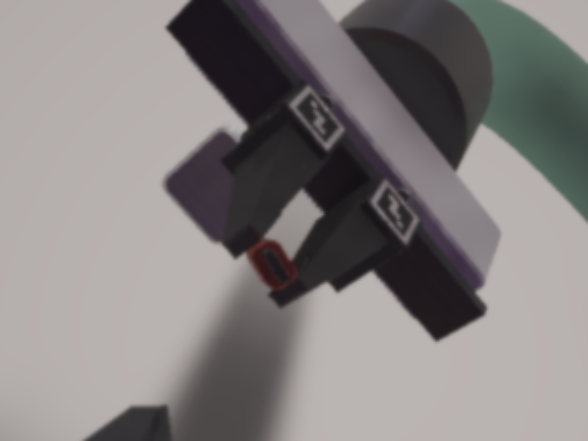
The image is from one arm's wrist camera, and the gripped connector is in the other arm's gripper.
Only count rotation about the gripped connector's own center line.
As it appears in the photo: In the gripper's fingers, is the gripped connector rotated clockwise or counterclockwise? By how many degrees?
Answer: clockwise, 10°

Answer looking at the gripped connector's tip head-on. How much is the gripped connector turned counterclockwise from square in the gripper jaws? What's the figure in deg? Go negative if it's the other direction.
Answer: -10

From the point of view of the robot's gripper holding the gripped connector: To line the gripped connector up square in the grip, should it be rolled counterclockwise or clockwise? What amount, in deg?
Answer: clockwise, 10°

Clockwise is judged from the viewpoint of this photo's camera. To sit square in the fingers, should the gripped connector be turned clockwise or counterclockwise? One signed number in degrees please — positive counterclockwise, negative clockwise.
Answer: 10
